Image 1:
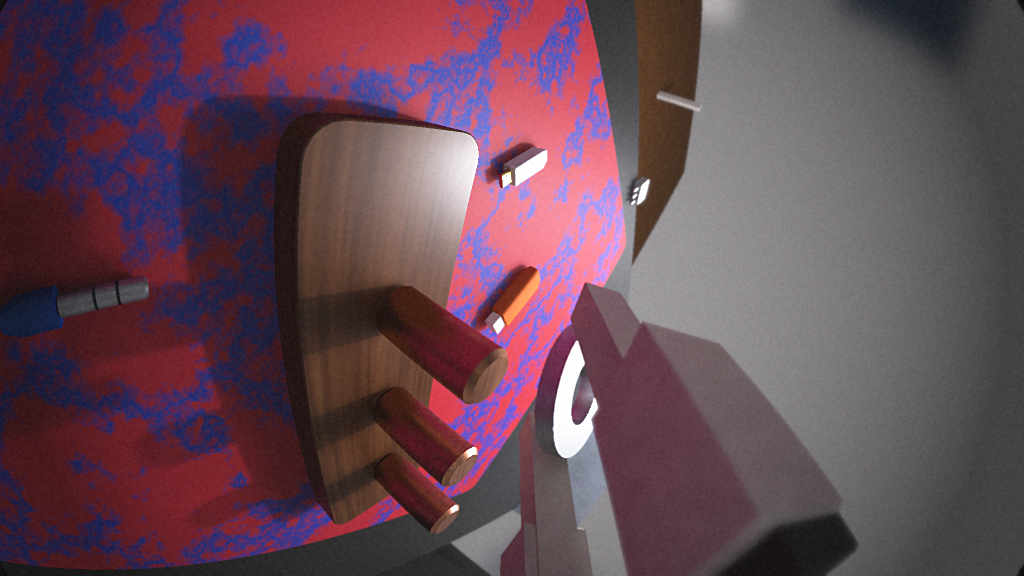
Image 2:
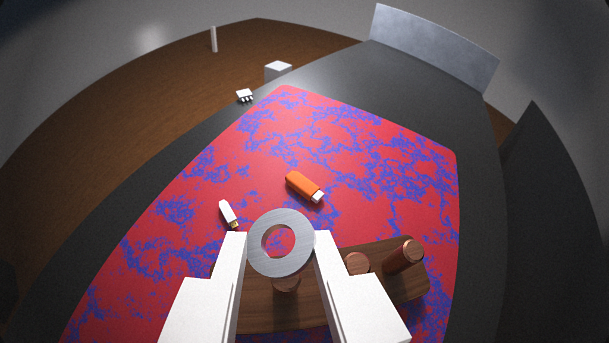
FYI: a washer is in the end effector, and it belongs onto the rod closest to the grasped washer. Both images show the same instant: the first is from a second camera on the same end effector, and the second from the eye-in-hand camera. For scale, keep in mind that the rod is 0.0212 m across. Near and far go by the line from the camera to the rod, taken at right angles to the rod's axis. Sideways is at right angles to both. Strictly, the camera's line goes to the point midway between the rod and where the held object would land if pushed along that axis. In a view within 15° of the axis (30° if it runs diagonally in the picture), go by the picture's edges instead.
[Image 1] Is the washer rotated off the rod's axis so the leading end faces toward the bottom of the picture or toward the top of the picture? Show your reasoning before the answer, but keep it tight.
Leading end at (567, 388)
10 mm back along its center line: (595, 394)
If it were straight, that would be at (592, 404)
The difference has a component of 9.4 px toward the top of the picture
At about 3.14 px/mm, that's 9.4 / 3.14 = 3.0 mm
Its back end leans asin(3.0 / 10) = 17° that way, so its leading end points toward the bottom of the picture
Answer: down
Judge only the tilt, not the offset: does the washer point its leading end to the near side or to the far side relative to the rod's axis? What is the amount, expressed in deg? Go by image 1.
13 deg to the far side
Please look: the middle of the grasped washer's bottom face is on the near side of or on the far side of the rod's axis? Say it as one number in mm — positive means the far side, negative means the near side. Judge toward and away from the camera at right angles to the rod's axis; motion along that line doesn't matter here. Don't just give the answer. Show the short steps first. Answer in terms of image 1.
Leading end at (567, 388), rod at (490, 380)
Gap along the axis ≈ 19.2 mm
Pushed straight on, it lands at (520, 358)
Its miss has a component of 12.3 px to the far side
Scale that way ≈ 1.04 px/mm
Offset = 12.3 / 1.04 = 11.8 mm
Answer: 11.8
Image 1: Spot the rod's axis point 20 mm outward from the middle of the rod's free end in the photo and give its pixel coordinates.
(542, 416)
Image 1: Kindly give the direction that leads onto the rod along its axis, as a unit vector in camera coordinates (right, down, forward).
[-0.78, -0.44, 0.44]
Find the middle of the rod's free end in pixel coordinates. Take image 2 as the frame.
(286, 276)
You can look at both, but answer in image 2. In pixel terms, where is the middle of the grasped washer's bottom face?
(281, 244)
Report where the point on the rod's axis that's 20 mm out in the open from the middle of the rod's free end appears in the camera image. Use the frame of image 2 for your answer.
(286, 269)
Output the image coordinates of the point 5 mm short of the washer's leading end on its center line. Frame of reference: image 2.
(278, 241)
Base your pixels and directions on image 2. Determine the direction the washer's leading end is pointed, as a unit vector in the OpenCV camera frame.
[0.28, 0.59, 0.76]
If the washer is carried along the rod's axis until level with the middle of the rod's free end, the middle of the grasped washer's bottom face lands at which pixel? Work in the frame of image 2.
(281, 253)
